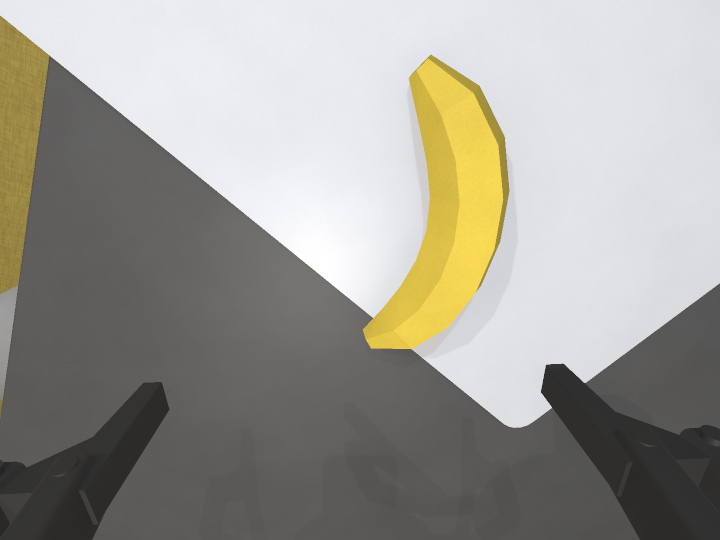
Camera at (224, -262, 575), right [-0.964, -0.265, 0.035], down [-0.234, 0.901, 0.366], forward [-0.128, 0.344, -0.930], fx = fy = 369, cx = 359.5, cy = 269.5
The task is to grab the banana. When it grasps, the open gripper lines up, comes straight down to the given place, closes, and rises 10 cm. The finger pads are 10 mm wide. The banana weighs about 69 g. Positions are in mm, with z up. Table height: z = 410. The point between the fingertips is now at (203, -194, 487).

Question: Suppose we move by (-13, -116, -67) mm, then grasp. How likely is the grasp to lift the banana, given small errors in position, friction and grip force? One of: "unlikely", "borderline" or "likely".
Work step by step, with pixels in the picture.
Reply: Open fingertips: (317, 15) and (624, 7)
Their height above the table: 10 mm
Way in: clear.
Between the pads: nothing. They close 10 mm to the side of it.
Answer: unlikely
